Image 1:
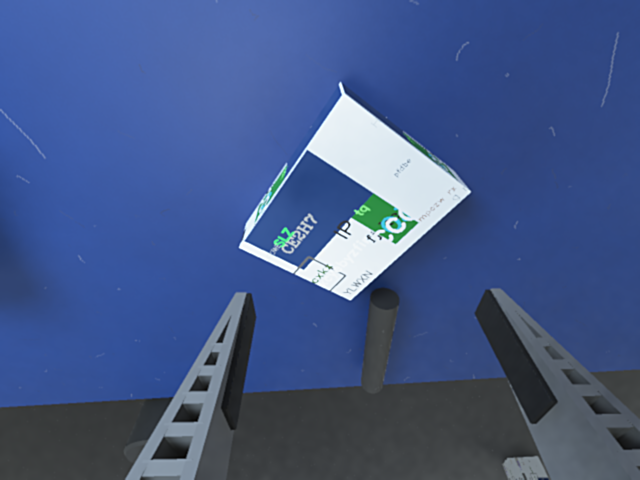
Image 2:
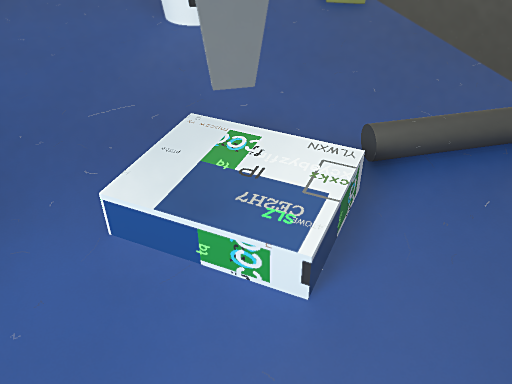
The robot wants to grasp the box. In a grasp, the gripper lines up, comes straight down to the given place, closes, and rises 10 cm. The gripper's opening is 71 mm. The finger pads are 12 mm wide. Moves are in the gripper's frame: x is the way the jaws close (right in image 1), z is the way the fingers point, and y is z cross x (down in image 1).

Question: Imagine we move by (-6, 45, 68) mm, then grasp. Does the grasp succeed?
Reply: No.
